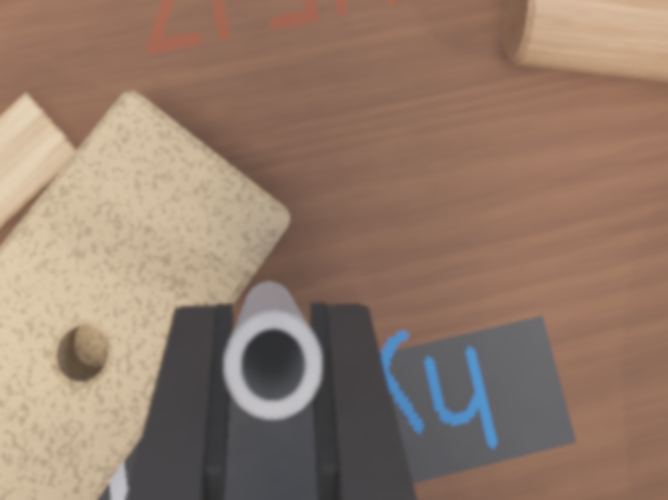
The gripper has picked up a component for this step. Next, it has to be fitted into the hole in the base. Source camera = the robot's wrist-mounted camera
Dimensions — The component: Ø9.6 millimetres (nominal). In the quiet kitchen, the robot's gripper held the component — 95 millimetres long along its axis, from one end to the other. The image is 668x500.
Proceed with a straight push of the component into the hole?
No. Swing the component's back end 2.3° toward the bottom of the picture, pivoting on its tip. Shift the component 36.6 mm to the left and 8.5 mm toward the bottom of the picture. Then slide it straight in.
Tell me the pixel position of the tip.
[268, 308]
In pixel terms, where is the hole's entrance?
[81, 354]
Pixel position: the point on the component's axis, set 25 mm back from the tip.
[269, 316]
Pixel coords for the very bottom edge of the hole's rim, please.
[79, 383]
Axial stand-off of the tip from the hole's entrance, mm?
Hard to tell from nearly end-on: probably 0 to 13 mm. A look from the side would help.
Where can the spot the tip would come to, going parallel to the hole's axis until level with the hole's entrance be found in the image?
[268, 306]
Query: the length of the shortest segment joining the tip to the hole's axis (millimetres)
37.6
